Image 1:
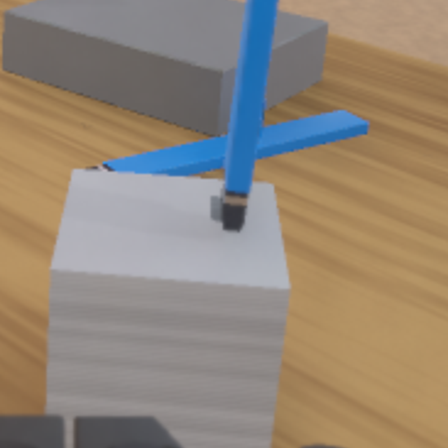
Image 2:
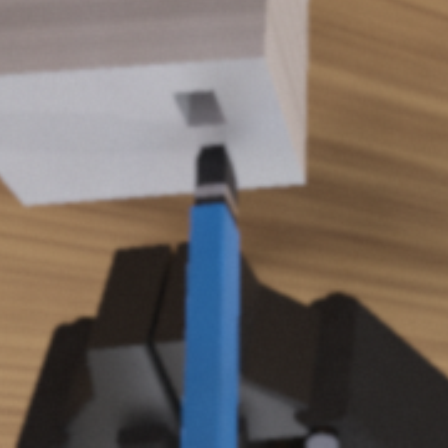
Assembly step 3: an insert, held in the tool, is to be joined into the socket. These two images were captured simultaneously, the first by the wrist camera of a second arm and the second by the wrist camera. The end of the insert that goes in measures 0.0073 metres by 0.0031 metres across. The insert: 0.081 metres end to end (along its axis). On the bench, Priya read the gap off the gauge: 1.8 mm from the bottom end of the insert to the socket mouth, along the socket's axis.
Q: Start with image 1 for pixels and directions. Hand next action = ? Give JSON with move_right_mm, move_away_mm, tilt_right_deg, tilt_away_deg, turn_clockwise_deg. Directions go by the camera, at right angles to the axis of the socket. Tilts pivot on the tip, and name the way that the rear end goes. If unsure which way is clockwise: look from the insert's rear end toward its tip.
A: {"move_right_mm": -1.1, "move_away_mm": 7.7, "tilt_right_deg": -2, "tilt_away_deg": 0, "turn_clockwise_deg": 0}
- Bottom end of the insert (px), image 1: [230, 222]
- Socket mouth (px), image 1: [224, 209]
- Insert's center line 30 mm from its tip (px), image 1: [258, 23]
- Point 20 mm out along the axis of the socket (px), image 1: [236, 85]
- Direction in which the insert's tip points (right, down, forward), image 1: [-0.06, 0.92, 0.39]
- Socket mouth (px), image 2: [200, 109]
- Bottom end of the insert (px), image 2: [217, 154]
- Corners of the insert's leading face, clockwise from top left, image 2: [201, 145], [224, 143], [232, 163], [210, 165]
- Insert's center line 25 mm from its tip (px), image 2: [211, 406]
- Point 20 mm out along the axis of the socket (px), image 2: [185, 310]
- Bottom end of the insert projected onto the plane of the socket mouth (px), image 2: [218, 138]
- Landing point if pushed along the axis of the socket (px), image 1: [229, 233]
